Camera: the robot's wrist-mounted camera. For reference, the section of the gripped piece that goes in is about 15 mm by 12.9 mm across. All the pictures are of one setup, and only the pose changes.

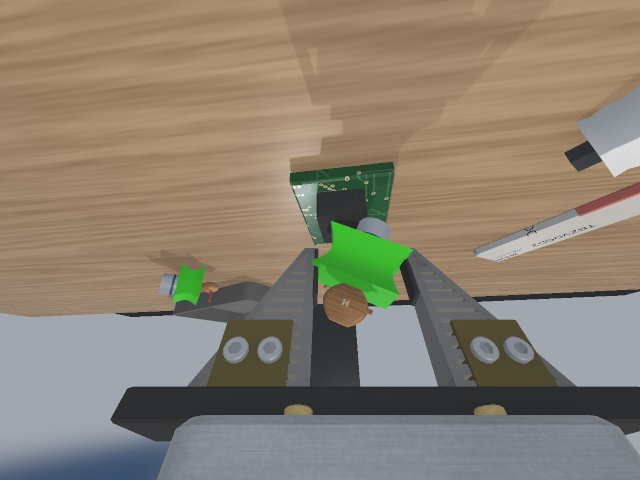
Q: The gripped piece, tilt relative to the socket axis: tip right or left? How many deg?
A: 24° right
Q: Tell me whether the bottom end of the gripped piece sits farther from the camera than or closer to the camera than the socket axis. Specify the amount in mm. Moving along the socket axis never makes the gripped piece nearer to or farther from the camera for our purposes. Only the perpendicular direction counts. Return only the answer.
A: 4 mm closer

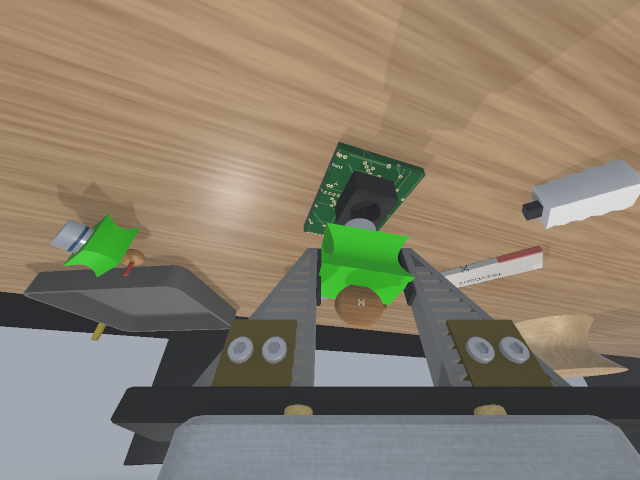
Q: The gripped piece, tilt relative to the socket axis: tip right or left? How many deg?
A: 5° right
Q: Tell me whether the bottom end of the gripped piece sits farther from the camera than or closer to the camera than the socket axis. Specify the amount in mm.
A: 3 mm closer
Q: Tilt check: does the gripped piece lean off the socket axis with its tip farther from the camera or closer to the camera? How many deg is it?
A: 2° farther

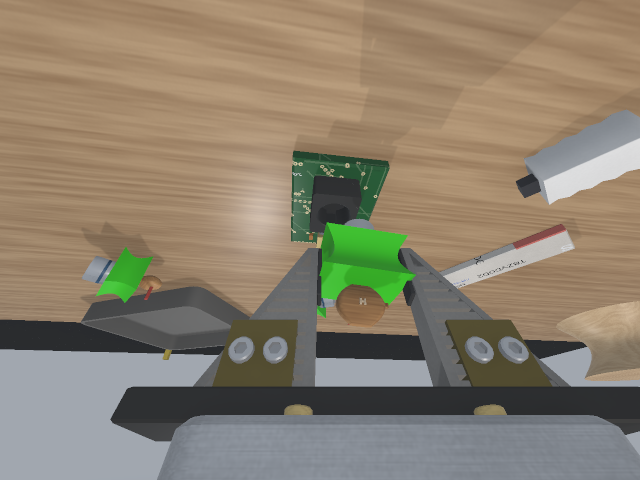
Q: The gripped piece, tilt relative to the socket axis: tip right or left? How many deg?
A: 4° right
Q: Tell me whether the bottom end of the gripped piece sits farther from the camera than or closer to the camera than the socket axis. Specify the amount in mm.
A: 0 mm
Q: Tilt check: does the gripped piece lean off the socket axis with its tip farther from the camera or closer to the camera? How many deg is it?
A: 2° farther

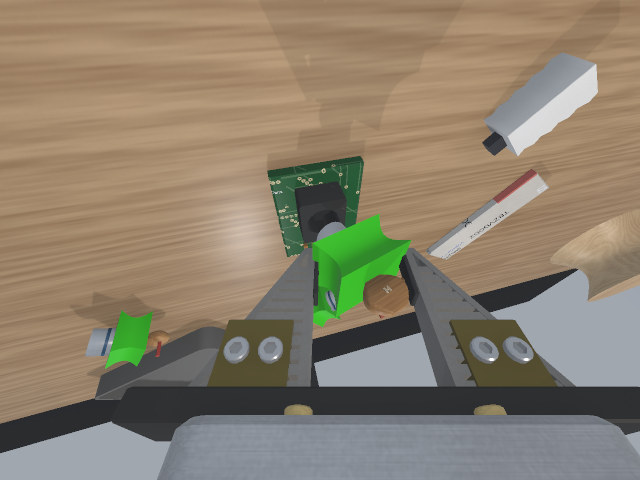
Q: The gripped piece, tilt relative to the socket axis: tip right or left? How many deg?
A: 19° left
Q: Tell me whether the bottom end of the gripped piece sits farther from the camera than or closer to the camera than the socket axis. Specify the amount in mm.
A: 3 mm closer
